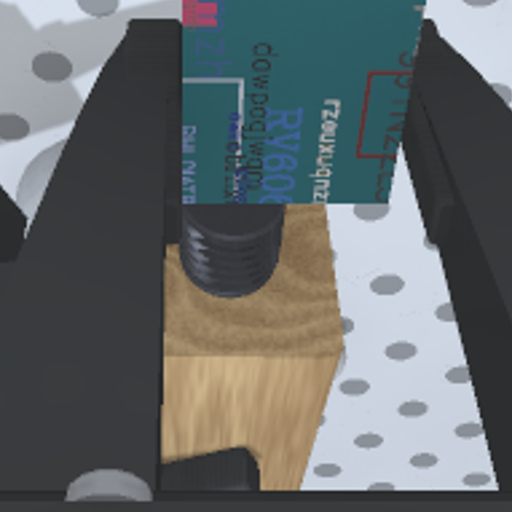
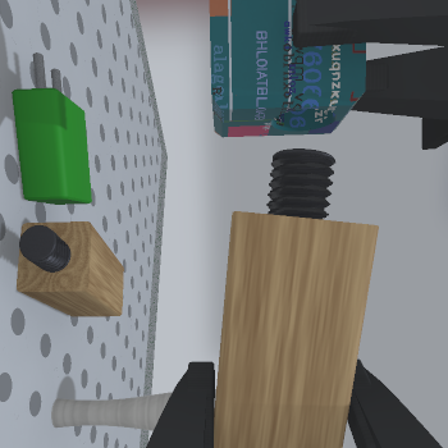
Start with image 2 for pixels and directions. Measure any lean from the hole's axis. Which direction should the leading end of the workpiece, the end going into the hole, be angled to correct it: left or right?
left

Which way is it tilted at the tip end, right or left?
right

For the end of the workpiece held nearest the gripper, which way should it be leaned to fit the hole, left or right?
right

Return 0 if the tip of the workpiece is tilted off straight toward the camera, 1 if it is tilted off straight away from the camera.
1

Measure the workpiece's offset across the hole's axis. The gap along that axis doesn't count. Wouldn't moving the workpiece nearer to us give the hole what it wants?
No

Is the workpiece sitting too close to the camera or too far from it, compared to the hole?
Too close

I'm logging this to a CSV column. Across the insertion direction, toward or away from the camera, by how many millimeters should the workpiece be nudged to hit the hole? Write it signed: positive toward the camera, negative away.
-4.8
